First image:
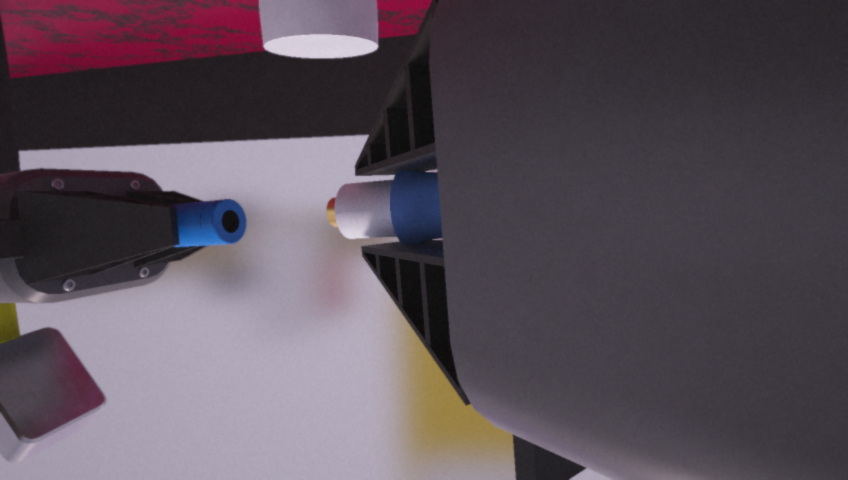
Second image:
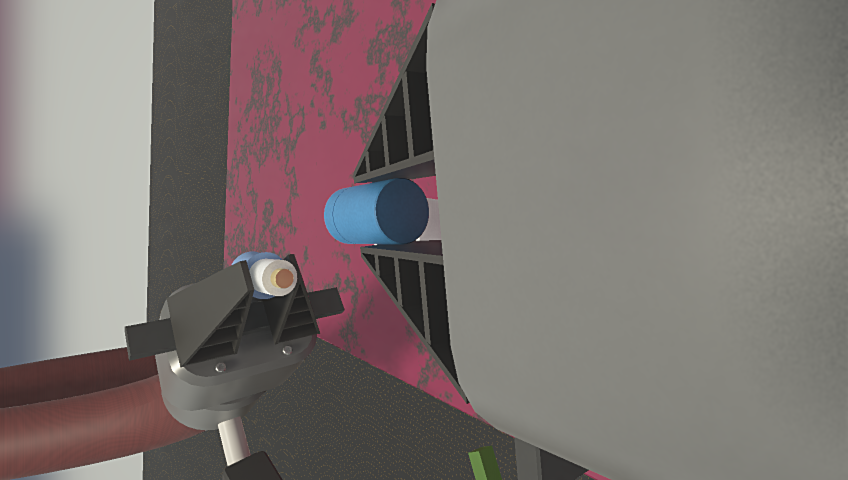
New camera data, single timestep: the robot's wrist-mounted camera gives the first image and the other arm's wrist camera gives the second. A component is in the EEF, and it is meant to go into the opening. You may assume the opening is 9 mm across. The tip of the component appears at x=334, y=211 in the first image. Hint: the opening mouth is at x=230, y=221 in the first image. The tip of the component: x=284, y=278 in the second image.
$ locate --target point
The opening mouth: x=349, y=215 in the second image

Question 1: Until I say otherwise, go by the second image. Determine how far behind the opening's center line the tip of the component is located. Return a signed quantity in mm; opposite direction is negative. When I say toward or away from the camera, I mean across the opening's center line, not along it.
4
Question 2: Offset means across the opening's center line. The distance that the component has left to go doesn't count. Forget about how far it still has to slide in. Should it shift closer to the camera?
Yes
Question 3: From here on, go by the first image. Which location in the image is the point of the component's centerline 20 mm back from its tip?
x=396, y=208
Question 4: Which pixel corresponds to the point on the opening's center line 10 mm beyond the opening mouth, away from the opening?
x=250, y=219
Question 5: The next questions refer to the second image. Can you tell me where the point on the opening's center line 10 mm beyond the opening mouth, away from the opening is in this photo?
x=335, y=217
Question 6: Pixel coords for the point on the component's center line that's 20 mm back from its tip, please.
x=268, y=276
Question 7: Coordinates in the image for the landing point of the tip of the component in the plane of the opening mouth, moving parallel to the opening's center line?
x=357, y=291
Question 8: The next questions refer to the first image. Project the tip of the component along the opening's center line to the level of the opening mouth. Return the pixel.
x=177, y=224
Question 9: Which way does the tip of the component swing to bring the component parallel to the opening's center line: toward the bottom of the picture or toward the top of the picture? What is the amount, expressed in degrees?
down, 0.8°
